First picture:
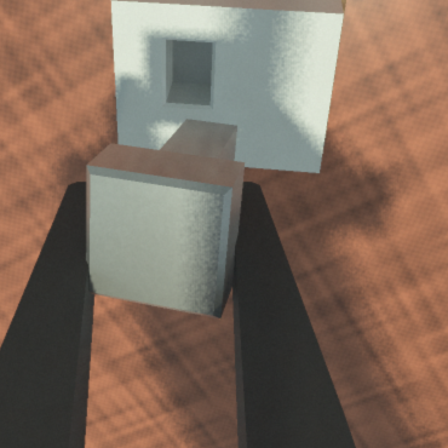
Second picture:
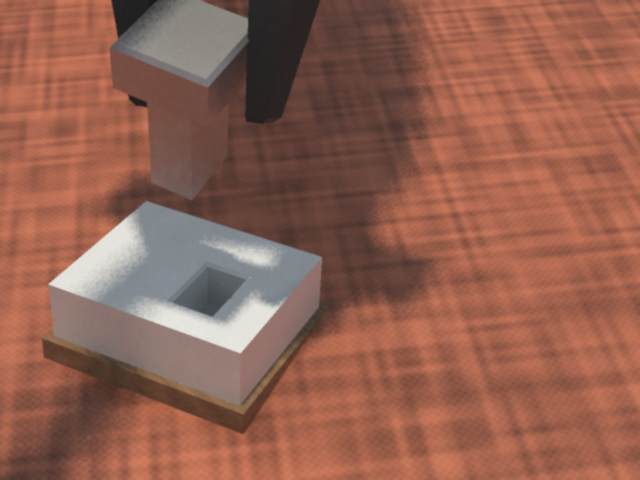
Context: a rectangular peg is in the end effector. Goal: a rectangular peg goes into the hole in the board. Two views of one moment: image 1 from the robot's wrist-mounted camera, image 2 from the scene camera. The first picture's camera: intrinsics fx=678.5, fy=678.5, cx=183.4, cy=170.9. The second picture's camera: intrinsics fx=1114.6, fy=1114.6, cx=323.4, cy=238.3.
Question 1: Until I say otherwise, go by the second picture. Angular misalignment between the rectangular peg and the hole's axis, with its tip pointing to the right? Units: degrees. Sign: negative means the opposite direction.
0
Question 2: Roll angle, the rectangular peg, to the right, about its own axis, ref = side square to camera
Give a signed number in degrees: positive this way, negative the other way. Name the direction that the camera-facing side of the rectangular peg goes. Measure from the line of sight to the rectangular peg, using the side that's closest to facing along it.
-32
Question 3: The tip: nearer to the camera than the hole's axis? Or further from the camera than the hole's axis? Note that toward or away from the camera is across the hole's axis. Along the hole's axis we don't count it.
Further
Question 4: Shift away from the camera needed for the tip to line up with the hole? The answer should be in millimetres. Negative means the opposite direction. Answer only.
-8.2
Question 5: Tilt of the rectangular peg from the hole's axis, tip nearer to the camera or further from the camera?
Further
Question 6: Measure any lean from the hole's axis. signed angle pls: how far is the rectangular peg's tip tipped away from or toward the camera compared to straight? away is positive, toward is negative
+15°
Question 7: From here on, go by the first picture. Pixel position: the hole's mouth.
(188, 75)
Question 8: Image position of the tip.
(209, 159)
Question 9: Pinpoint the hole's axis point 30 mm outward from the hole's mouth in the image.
(170, 141)
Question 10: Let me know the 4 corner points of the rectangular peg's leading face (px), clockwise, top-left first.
(186, 118), (237, 125), (230, 199), (182, 191)
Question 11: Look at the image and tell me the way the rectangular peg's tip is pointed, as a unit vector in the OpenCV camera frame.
[0.25, -0.35, 0.90]
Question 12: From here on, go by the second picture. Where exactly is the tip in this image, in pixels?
(190, 169)
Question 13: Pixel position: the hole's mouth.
(210, 288)
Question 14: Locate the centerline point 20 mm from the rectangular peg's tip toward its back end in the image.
(189, 104)
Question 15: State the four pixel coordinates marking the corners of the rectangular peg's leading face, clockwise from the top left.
(188, 139), (227, 156), (191, 200), (151, 182)
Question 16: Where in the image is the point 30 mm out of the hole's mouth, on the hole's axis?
(209, 181)
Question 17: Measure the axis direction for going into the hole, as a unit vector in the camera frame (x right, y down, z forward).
[-0.05, 0.82, 0.56]
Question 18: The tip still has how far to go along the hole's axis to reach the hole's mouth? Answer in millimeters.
28.3 mm
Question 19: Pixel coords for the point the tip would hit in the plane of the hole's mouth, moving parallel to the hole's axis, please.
(191, 268)
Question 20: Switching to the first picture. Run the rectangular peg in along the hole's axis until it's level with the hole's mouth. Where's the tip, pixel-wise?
(220, 95)
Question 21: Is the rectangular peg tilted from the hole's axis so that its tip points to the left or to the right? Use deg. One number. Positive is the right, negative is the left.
10
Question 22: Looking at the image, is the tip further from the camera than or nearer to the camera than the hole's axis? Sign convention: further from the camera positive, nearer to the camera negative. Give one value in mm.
3.4
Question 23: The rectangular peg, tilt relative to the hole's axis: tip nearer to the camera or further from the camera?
Further
